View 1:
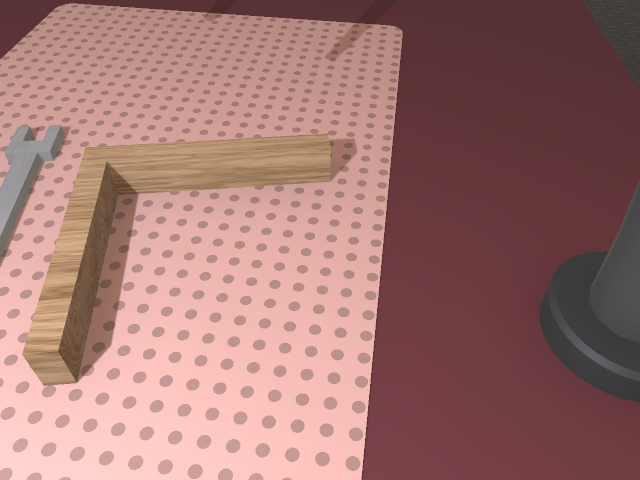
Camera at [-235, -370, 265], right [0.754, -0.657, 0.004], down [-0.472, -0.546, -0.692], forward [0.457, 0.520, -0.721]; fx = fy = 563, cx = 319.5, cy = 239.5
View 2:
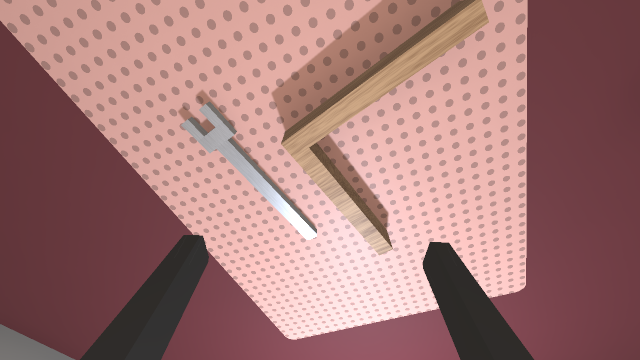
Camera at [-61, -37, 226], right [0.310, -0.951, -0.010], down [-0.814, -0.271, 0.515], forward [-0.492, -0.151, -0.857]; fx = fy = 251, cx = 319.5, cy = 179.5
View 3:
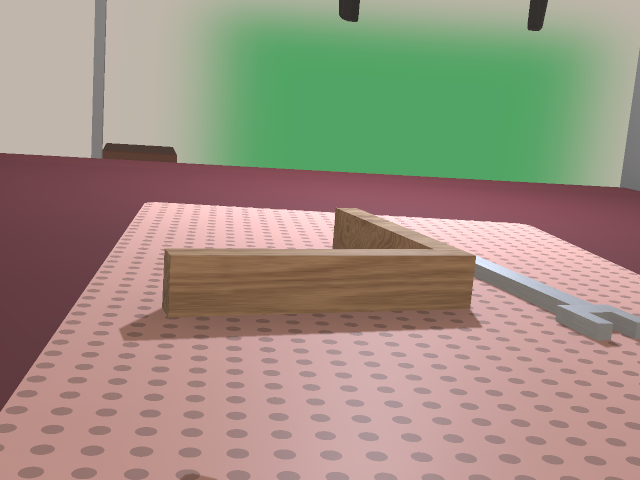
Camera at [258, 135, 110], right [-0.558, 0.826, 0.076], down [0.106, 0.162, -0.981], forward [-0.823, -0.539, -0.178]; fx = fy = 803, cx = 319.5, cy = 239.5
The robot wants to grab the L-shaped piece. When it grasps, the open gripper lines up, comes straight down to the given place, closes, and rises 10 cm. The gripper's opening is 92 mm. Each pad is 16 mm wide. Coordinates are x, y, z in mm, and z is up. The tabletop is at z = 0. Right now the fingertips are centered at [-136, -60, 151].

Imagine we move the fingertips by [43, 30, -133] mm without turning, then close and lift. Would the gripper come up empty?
Yes

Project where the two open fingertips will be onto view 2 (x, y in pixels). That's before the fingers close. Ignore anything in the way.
[240, 70] and [359, 74]

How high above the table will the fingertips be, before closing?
18 mm

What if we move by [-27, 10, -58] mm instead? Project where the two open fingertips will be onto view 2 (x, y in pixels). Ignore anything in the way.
[223, 205] and [361, 209]

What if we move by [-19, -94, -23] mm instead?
[381, 276] and [536, 280]

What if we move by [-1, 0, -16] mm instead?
[219, 223] and [412, 228]

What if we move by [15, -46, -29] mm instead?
[323, 204] and [501, 209]
